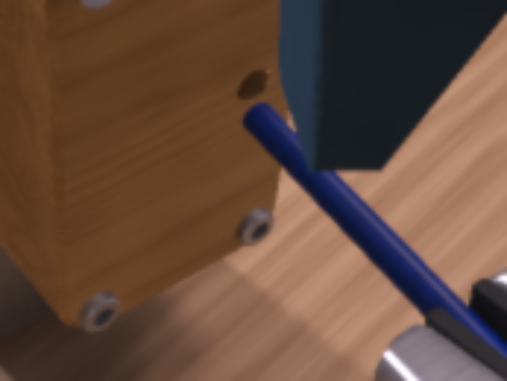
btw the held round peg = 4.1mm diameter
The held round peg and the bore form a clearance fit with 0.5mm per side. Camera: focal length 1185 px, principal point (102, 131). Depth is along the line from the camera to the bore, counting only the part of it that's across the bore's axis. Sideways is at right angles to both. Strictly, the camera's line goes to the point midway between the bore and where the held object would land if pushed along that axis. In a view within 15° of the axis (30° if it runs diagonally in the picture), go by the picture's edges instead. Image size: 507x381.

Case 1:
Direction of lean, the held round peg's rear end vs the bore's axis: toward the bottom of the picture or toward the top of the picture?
down

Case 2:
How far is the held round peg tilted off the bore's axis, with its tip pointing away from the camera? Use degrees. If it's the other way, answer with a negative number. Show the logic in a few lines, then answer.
If it were straight, the held round peg would be seen about 58° from end-on
It's seen about 55° from end-on
Its rear end leans 58 - 55 = 3° nearer to the camera, so its tip points further from the camera
Answer: 3

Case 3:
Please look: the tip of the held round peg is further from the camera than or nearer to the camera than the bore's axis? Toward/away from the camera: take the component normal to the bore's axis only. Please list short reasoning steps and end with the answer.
Tip at (256, 115), bore at (253, 85)
Gap along the axis ≈ 7.6 mm
Pushed straight in, it lands at (217, 82)
Its miss has a component of 29.2 px nearer to the camera
Scale that way ≈ 4.3 px/mm
Offset = 29.2 / 4.3 = 6.8 mm
Answer: nearer

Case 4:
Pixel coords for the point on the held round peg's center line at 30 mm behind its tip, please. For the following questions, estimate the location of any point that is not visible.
(416, 281)

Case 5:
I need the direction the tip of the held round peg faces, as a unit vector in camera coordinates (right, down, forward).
[-0.49, -0.60, 0.63]

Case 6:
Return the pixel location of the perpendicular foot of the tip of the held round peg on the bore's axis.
(291, 118)

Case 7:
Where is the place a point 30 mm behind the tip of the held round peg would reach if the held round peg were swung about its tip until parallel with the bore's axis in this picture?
(434, 271)

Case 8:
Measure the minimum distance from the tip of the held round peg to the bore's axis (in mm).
7.3 mm
